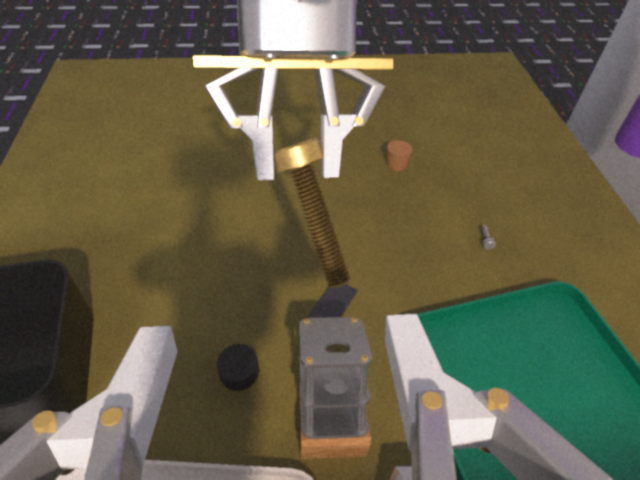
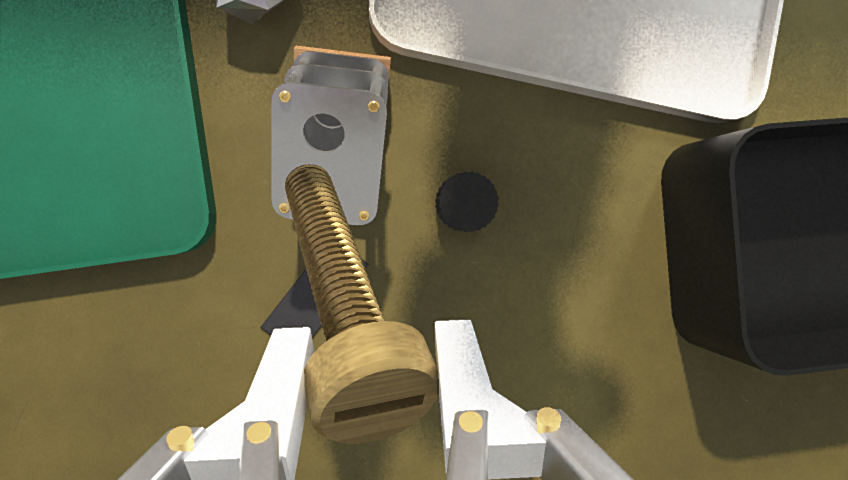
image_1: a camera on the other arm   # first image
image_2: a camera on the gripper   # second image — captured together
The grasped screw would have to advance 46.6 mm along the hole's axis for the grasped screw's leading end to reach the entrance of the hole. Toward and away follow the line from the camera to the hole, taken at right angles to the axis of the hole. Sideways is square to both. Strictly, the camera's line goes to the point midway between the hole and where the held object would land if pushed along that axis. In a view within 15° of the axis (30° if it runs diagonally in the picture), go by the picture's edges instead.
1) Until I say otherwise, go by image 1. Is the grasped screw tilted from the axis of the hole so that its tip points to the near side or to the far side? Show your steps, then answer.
If it were straight, the grasped screw would be seen about 66° from end-on
It's seen about 73° from end-on
Its back end leans 73 - 66 = 7° to the far side, so its tip points to the near side
Final answer: Near side

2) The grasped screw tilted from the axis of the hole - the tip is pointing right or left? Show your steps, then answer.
Tip at (339,283)
50 mm back along its center line: (314,209)
If it were straight, that would be at (341,207)
The difference has a component of 26.5 px left
At about 1.65 px/mm, that's 26.5 / 1.65 = 16.1 mm
Its back end leans asin(16.1 / 50) = 19° that way, so its tip points right
Final answer: Right
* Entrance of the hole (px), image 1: (337,347)
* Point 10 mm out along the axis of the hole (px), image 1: (338,334)
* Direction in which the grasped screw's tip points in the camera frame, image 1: [0.31, 0.93, 0.20]
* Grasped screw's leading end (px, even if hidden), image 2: (307,182)
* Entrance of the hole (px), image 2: (323,133)
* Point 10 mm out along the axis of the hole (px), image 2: (320,142)
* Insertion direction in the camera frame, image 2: [-0.04, -0.50, 0.86]
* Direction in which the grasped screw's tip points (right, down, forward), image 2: [-0.32, -0.62, 0.72]
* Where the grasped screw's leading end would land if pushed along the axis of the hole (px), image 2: (323,134)
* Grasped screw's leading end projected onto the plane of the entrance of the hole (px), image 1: (338,347)
